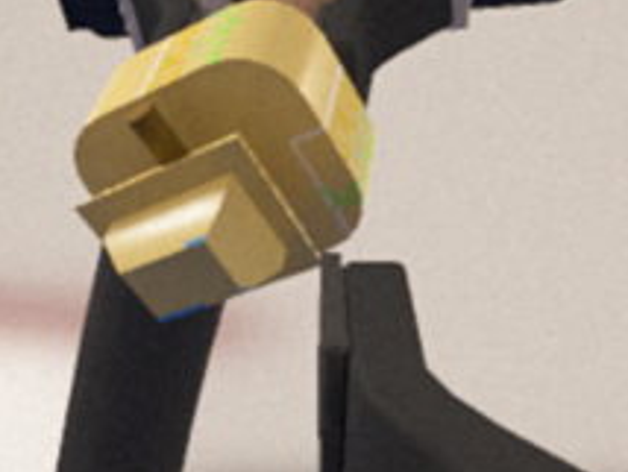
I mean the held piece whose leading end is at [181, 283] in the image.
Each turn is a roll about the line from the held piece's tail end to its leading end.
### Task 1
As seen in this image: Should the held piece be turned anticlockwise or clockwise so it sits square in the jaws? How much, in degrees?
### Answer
Clockwise, 21°
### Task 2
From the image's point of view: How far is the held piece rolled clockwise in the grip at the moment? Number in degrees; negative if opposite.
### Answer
-21
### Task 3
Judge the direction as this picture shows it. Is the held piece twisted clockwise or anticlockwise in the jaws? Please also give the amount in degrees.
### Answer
Anticlockwise, 21°
